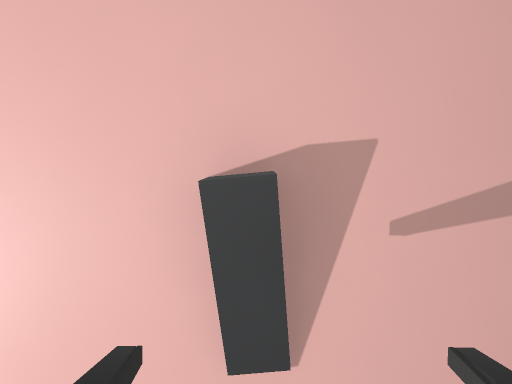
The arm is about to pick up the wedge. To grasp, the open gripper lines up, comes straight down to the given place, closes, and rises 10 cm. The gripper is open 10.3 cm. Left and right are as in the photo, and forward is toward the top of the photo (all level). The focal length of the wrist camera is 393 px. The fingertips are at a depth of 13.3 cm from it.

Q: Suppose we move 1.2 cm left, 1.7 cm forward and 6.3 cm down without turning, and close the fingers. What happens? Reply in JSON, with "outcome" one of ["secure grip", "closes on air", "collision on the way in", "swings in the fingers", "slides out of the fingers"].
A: {"outcome": "secure grip"}
